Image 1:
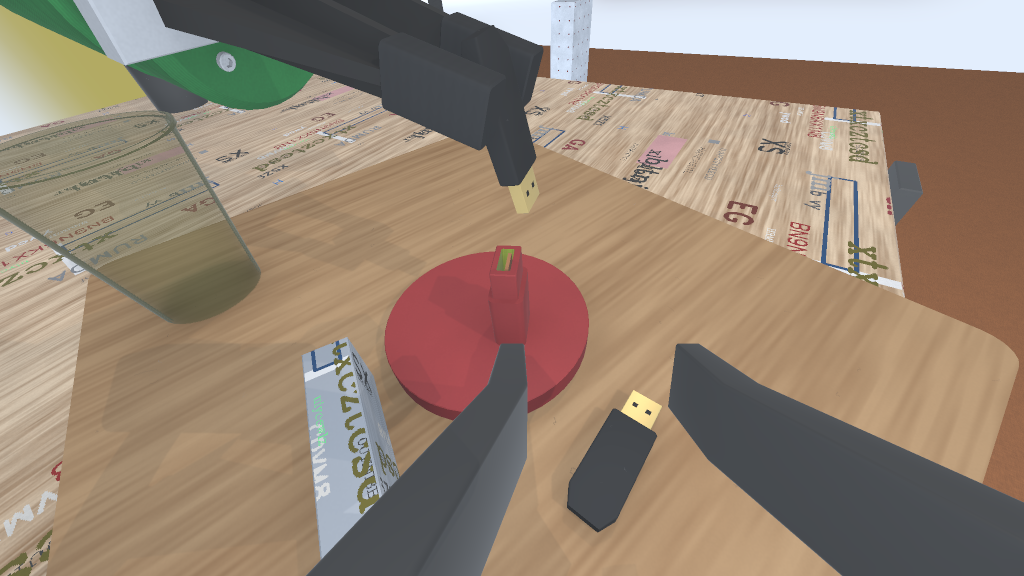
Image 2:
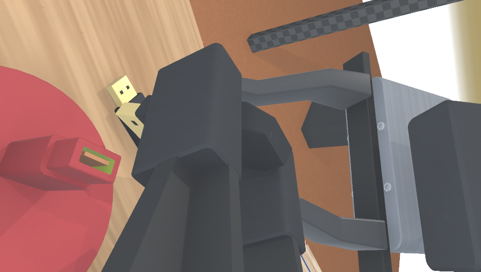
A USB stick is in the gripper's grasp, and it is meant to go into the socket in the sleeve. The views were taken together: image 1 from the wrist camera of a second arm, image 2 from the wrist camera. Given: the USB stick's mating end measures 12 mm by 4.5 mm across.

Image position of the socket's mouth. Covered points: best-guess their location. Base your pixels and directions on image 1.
[505, 259]
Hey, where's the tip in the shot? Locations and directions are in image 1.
[528, 203]
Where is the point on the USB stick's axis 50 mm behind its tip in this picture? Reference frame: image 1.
[478, 35]
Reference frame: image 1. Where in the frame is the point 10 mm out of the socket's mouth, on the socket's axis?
[503, 238]
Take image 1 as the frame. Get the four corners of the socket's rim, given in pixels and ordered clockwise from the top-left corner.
[501, 248], [514, 249], [510, 271], [496, 270]
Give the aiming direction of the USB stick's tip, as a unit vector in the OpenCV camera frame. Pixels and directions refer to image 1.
[0.29, 0.69, 0.66]
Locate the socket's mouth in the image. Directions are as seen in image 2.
[97, 160]
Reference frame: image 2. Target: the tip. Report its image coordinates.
[132, 121]
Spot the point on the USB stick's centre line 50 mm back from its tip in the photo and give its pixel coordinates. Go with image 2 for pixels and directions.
[277, 141]
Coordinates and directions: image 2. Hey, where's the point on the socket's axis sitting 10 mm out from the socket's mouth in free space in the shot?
[117, 159]
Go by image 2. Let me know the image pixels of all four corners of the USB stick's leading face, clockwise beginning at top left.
[124, 101], [148, 128], [140, 139], [114, 113]
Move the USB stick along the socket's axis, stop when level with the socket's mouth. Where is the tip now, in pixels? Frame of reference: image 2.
[89, 128]
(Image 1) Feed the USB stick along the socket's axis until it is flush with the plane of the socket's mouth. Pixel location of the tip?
[530, 249]
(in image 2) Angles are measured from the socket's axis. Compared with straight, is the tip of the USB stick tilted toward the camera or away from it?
The tip is tilted 6° away from the camera.
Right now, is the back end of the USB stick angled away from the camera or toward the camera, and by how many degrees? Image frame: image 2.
Toward the camera, 6 degrees
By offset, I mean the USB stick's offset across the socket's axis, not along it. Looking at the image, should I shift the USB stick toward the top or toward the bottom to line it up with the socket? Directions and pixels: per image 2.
Shift it toward the bottom of the image.
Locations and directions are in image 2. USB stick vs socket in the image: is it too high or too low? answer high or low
high
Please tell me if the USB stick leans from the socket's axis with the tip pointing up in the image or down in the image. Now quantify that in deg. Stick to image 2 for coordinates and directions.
Up, 11 degrees
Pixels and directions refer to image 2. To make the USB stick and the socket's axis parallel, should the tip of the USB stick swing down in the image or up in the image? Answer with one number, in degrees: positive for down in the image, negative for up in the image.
11
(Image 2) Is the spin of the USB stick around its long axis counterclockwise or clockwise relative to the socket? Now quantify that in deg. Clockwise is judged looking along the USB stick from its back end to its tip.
Clockwise, 14 degrees
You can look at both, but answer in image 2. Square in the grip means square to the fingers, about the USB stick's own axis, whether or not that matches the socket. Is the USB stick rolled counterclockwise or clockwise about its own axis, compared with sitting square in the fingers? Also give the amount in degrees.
0 degrees
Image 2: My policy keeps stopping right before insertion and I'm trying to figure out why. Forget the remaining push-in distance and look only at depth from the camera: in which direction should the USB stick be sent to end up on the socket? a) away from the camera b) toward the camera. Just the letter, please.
a
